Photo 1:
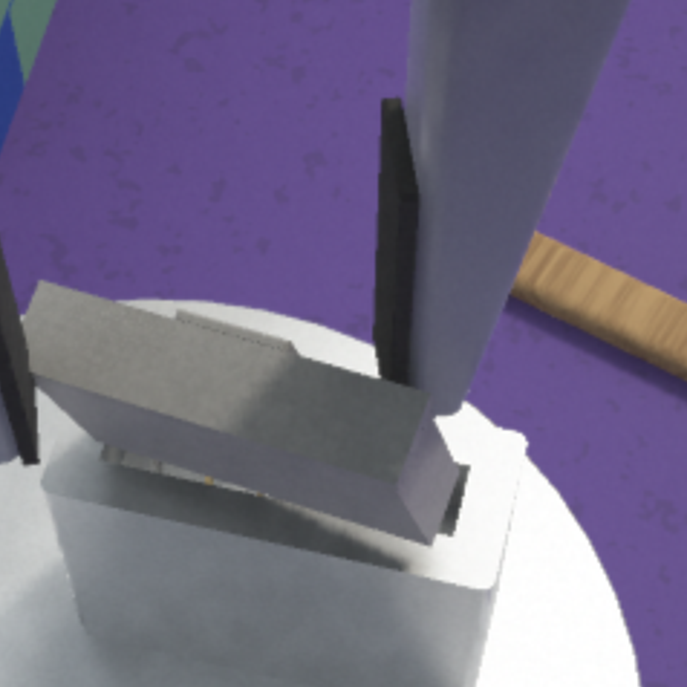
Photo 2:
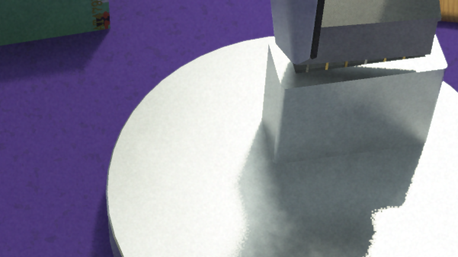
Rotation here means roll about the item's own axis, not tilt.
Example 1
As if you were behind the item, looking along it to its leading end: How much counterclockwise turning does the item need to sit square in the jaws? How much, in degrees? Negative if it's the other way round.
+28

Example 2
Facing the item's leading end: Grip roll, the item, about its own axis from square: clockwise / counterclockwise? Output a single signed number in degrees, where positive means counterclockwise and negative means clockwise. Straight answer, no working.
+28

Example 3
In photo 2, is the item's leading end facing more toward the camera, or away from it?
Away

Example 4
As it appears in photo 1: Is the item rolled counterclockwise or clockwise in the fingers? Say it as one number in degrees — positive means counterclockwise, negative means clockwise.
-28
